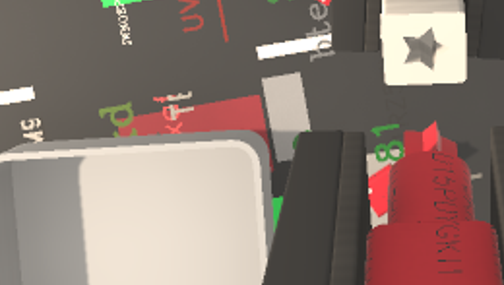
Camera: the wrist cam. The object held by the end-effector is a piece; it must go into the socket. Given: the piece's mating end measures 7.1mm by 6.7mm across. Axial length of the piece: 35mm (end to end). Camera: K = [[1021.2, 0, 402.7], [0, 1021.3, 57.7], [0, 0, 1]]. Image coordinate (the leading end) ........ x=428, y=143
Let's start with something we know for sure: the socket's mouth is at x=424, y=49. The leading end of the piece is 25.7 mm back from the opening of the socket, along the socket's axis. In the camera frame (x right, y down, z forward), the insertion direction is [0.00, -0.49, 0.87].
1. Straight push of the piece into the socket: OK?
Yes. It's lined up and straight, so push it straight in.

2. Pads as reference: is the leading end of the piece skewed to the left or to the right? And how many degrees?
0 degrees
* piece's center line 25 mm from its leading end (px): x=433, y=270
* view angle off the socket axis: 29 degrees
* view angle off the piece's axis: 34 degrees
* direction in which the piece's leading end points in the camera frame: [0.00, -0.49, 0.87]
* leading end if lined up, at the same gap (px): x=428, y=143
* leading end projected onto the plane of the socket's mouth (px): x=424, y=49
